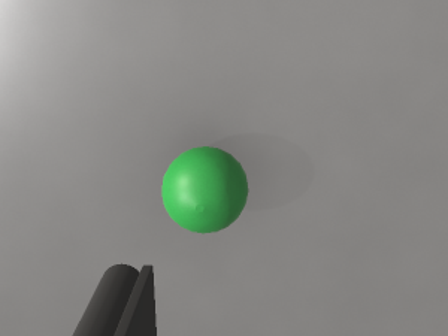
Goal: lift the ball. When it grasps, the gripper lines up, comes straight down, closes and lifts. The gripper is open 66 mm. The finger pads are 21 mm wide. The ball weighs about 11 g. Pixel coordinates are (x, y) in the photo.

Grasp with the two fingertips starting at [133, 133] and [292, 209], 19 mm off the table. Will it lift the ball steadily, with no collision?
Yes.
